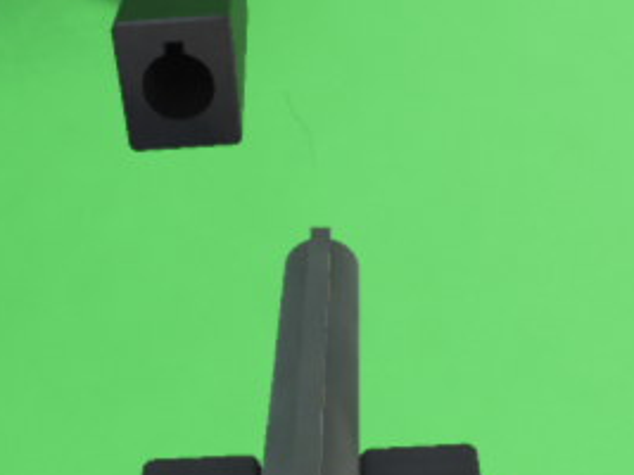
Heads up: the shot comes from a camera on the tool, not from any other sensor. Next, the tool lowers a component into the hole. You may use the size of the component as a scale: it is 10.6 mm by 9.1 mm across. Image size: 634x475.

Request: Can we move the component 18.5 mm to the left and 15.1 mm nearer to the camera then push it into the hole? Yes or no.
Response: No. Tilt the component's rear end 4.4 degrees to the right, pivoting on its tip. Then make that move, and guide it straight in.
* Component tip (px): [322, 268]
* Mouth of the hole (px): [178, 86]
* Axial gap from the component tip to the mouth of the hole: 18.4 mm
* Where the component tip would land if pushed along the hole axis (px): [315, 194]
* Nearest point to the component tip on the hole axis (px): [166, 151]
